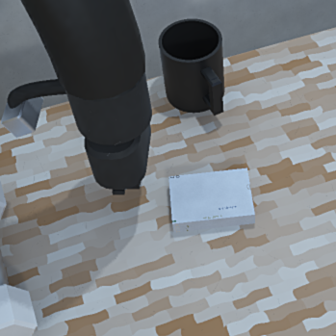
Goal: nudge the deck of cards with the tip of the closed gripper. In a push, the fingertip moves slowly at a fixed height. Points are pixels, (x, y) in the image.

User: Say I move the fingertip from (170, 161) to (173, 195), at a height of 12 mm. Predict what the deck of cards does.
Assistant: It slides, and turns counterclockwise by about 30° (seen from above).
